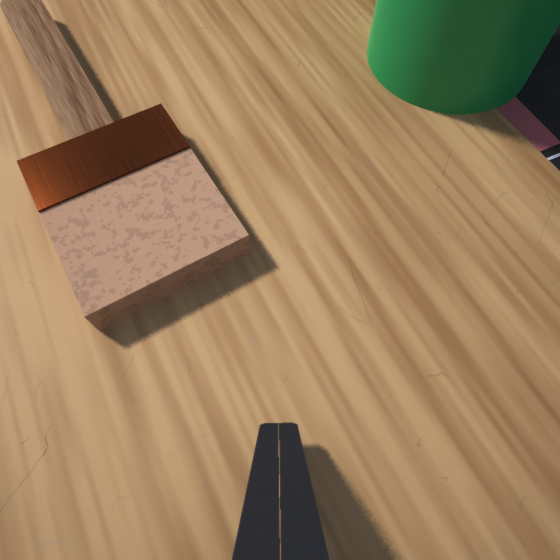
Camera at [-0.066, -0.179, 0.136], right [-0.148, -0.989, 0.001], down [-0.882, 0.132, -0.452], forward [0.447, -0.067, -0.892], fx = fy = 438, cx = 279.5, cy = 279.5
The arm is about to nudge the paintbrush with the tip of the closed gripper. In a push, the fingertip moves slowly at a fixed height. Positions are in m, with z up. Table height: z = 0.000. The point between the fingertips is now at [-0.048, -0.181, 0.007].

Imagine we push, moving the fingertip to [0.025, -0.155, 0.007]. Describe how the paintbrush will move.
It slides along with almost no turn.

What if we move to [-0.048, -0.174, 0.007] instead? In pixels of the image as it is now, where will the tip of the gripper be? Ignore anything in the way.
[253, 432]

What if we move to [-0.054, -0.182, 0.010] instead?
[285, 449]

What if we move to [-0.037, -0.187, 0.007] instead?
[293, 385]
